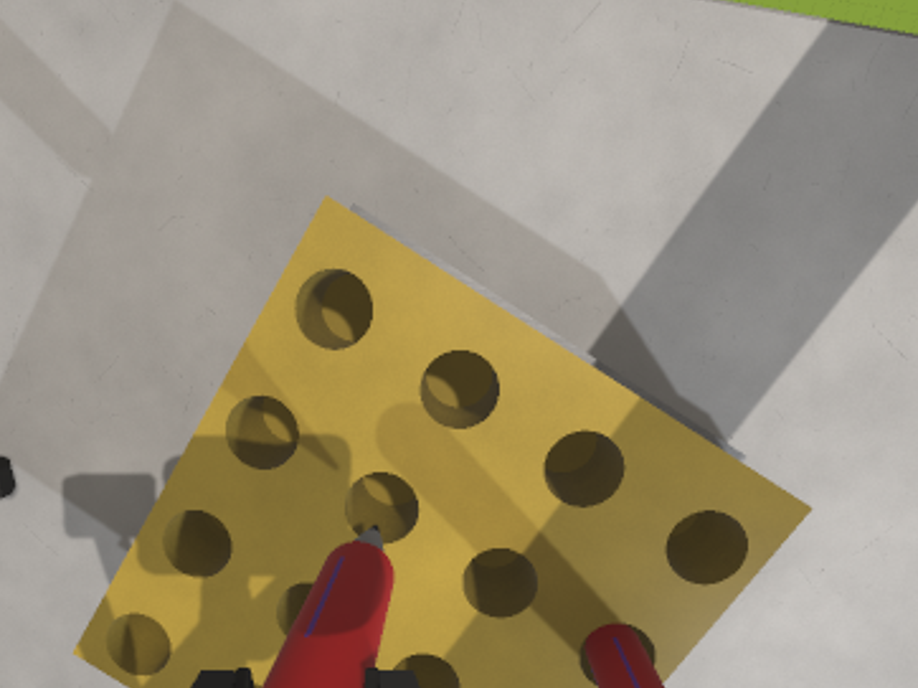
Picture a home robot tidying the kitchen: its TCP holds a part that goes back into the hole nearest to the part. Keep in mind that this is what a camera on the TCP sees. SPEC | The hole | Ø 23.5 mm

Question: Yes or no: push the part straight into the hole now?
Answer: Yes. It's lined up and straight, so guide it straight in.
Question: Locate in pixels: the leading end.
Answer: [375, 527]
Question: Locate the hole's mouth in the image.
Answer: [381, 508]
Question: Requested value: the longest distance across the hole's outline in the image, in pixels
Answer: 75 px
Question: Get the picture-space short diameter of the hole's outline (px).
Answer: 71 px
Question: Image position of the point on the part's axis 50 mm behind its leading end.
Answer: [349, 599]
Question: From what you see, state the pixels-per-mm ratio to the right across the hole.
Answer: 3.2
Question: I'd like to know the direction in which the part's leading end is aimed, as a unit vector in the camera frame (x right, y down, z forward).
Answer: [0.11, -0.23, 0.97]
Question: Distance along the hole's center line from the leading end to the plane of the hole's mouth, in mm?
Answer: Hard to tell from this far: roughly 9 to 31 mm. A closer look would settle it.
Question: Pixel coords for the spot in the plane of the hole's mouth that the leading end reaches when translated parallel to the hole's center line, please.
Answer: [381, 511]
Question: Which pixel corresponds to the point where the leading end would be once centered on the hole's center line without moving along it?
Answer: [375, 524]
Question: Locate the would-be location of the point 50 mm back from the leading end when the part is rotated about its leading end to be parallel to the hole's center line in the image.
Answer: [349, 599]
